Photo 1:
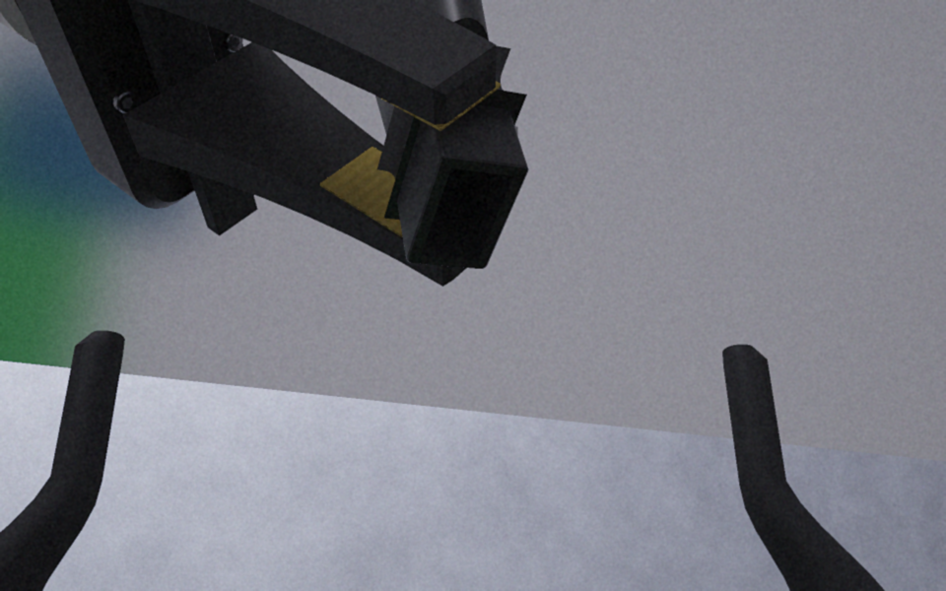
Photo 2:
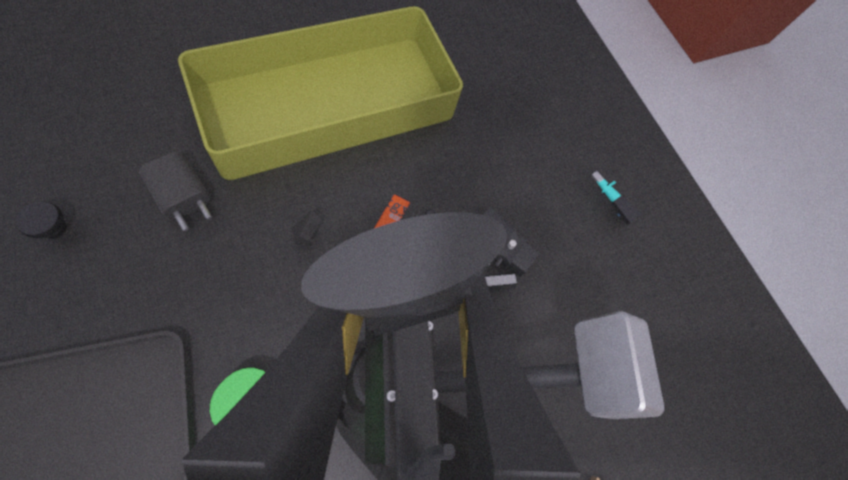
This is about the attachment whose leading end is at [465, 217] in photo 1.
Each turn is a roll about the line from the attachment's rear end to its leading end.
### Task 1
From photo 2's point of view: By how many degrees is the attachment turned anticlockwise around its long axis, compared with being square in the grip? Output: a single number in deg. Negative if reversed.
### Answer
18

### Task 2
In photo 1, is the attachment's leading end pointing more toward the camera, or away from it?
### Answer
Toward

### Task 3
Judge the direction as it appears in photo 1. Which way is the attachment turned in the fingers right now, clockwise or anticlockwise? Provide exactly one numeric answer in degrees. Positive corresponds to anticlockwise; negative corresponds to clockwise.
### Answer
-18

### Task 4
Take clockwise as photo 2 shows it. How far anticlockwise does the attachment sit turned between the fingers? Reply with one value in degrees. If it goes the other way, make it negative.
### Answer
18
